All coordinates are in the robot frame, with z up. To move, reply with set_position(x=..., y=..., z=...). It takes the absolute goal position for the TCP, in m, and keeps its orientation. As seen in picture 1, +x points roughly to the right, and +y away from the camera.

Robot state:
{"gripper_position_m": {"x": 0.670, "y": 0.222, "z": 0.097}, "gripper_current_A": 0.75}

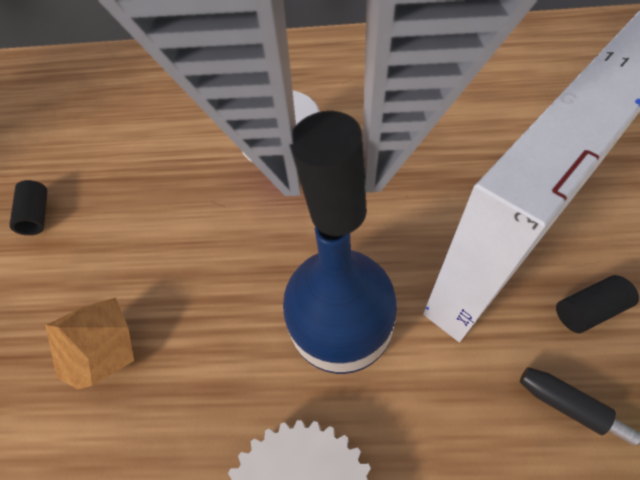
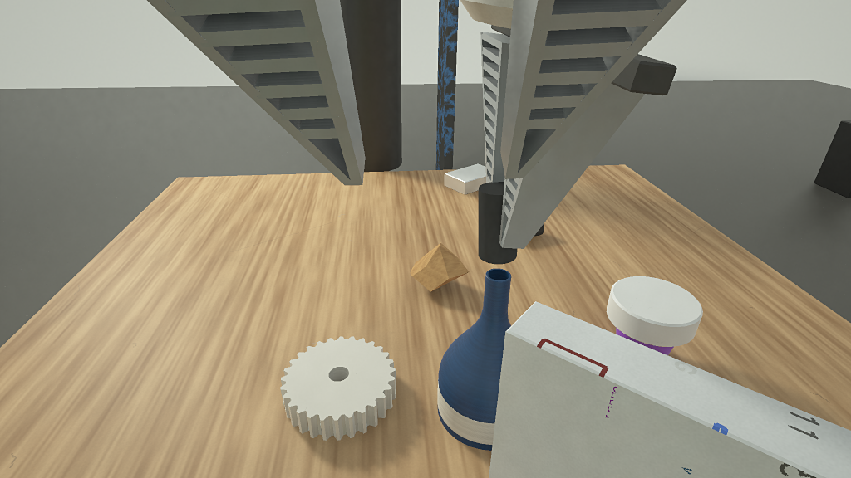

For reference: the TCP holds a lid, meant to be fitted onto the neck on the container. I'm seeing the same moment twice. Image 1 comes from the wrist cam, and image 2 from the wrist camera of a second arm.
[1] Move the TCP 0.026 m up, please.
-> set_position(x=0.670, y=0.222, z=0.123)
